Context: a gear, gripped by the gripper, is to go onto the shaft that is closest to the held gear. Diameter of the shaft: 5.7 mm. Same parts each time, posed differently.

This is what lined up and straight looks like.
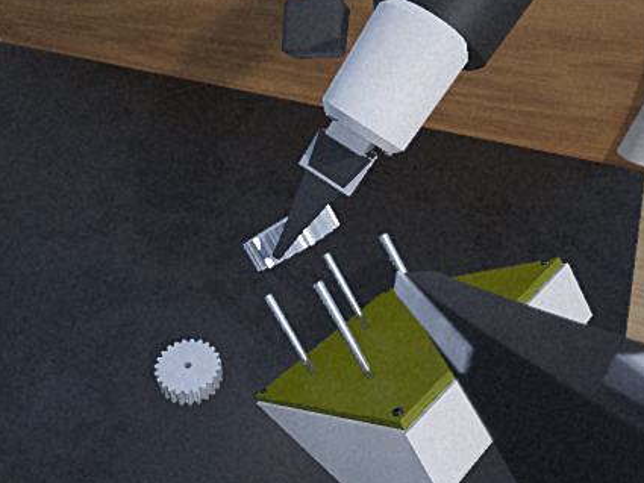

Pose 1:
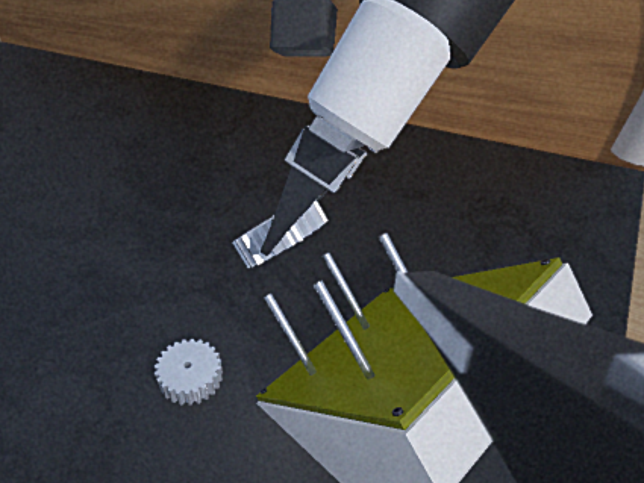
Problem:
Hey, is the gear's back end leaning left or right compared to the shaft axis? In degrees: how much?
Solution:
0.7° left
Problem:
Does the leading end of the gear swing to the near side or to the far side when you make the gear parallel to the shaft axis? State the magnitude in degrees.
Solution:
0.4° to the near side
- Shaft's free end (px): (317, 282)
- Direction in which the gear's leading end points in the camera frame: [0.52, 0.84, 0.15]

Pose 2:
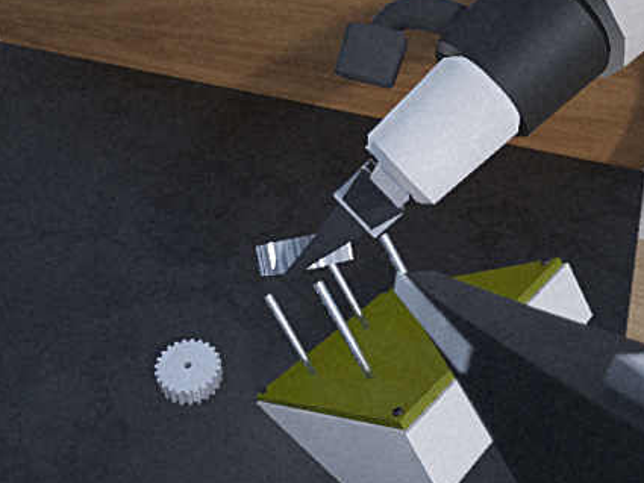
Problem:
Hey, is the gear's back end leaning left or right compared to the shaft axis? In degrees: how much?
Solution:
19.0° right
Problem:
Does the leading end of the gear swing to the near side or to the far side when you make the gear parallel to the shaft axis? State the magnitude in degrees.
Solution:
5.0° to the far side
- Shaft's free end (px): (317, 282)
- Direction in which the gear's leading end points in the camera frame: [0.19, 0.97, 0.11]

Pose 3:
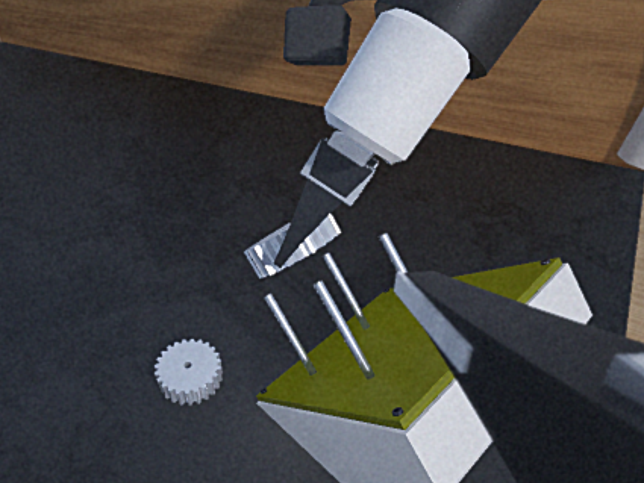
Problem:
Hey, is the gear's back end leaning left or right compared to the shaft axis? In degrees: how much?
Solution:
0.0°
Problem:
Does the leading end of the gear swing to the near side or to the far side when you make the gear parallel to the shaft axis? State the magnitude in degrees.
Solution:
0.0°
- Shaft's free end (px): (317, 282)
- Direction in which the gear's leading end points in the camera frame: [0.51, 0.85, 0.14]

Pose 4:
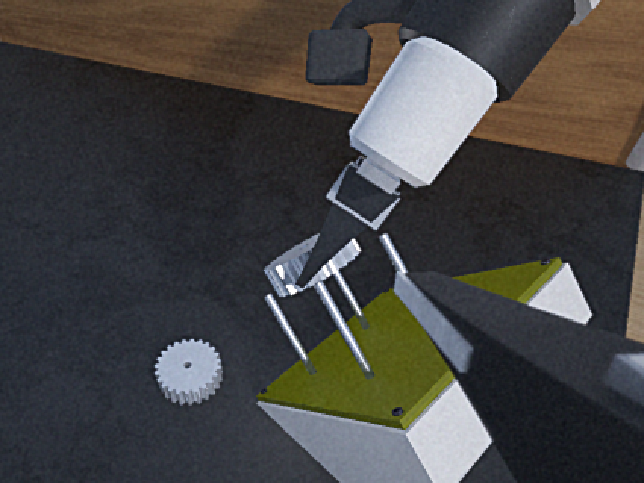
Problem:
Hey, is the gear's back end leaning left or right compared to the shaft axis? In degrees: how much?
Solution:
0.3° left
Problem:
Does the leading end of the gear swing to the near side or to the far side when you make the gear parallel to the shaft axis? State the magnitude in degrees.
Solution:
0.7° to the near side
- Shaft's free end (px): (317, 282)
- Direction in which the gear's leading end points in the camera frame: [0.52, 0.84, 0.16]

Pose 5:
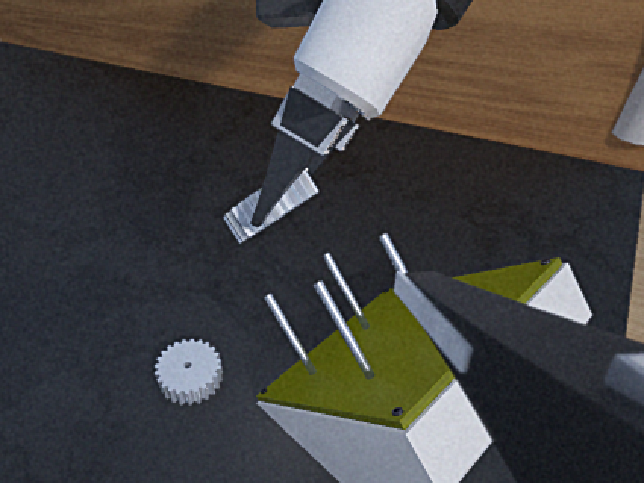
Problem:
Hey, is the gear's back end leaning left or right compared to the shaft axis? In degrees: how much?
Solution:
2.6° left
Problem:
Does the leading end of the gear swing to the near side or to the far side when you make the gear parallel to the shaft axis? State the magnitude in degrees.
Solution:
2.3° to the far side
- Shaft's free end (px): (317, 282)
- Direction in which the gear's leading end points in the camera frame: [0.54, 0.83, 0.10]

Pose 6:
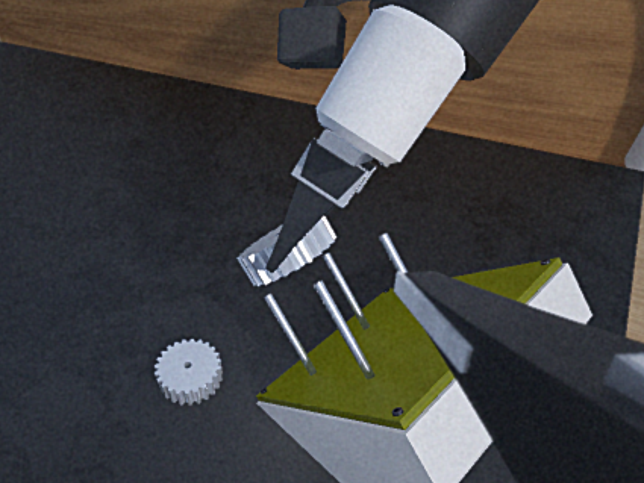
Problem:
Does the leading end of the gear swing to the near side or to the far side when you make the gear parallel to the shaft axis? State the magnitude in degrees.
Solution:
4.8° to the near side
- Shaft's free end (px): (317, 282)
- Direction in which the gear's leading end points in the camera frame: [0.52, 0.82, 0.22]

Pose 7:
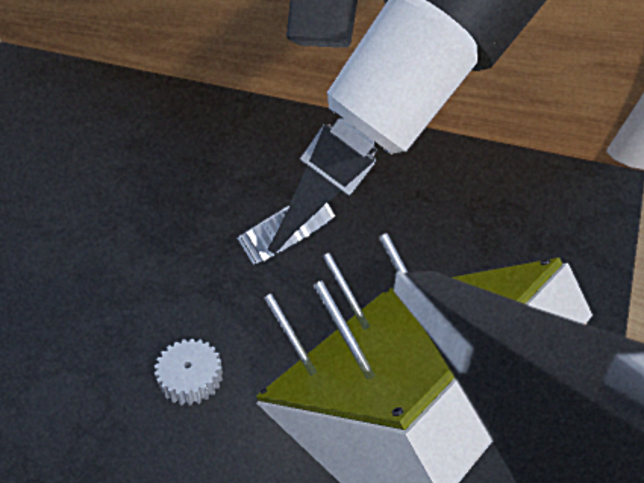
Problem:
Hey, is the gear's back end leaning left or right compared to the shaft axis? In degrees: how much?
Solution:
0.5° left
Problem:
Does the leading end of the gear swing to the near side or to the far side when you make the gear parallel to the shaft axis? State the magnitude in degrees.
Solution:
0.4° to the near side
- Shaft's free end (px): (317, 282)
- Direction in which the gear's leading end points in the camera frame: [0.52, 0.84, 0.15]
